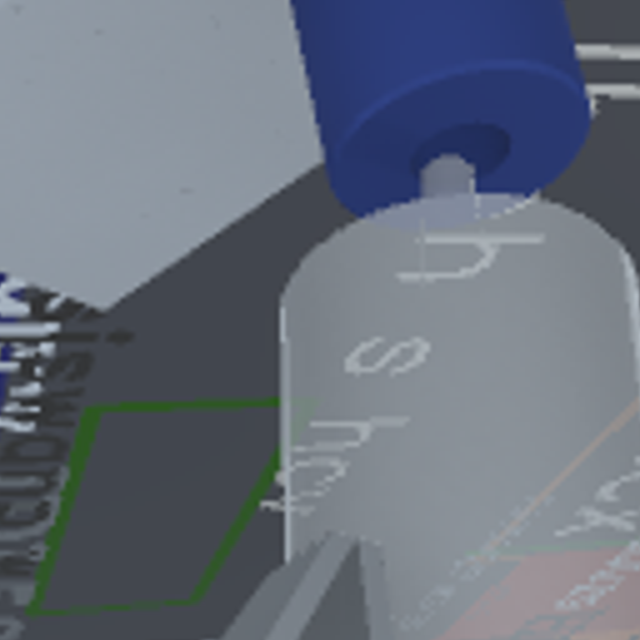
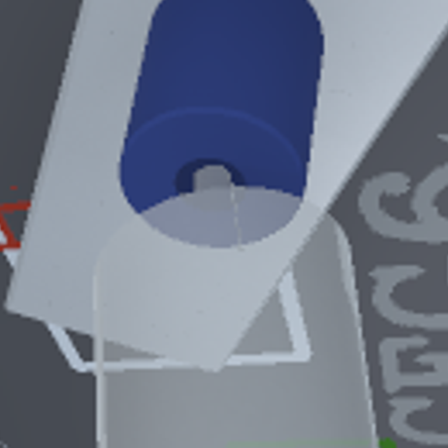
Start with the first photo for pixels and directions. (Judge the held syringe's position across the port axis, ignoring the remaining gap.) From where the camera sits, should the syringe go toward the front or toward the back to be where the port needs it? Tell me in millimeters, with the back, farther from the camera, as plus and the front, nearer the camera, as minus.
-0.9 mm

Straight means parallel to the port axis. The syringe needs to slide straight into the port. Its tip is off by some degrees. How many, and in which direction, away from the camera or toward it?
9 degrees, away from the camera.

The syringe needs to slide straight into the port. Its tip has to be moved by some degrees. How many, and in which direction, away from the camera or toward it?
9 degrees, toward the camera.

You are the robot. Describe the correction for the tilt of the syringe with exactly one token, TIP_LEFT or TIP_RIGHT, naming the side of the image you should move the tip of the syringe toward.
TIP_LEFT

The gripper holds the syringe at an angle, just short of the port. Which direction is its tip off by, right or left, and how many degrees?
Right, 7 degrees

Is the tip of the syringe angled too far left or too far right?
Too far right

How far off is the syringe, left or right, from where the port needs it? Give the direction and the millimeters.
1.2 mm left

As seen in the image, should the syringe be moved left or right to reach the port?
Right
